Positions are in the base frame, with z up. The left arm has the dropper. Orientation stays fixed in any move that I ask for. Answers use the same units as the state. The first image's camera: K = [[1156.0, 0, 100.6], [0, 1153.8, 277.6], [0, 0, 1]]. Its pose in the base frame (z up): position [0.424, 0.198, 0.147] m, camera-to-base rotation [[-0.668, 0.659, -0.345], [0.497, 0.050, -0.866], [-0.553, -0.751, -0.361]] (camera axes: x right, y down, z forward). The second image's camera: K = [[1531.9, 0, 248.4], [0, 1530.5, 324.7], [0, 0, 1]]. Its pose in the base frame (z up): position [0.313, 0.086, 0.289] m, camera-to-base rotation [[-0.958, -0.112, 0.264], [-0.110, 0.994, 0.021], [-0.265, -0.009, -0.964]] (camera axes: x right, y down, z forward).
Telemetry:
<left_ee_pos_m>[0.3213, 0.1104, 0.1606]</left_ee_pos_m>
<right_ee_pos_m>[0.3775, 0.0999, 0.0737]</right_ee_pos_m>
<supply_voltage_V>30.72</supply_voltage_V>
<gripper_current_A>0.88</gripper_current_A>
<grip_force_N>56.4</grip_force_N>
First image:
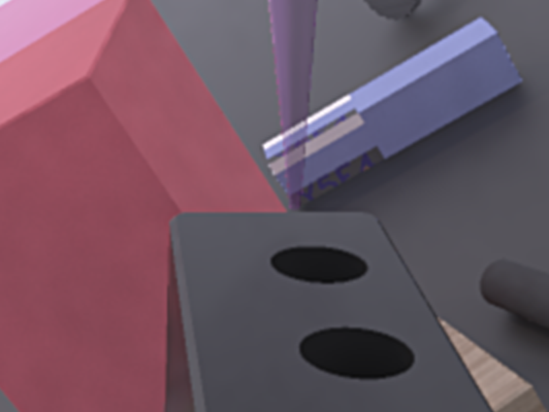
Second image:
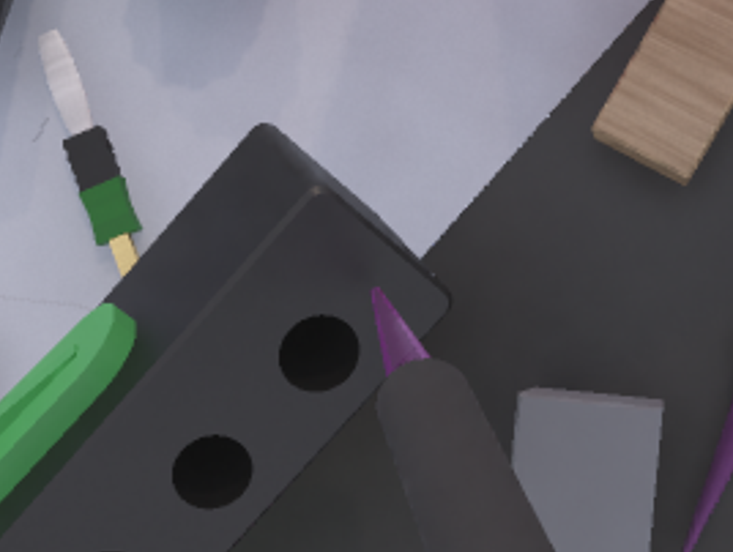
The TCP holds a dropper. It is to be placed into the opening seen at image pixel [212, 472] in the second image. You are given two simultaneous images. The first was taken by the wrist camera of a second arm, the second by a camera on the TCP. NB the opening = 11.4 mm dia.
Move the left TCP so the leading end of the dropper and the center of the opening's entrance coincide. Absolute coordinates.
[0.3416, 0.1377, 0.1586]
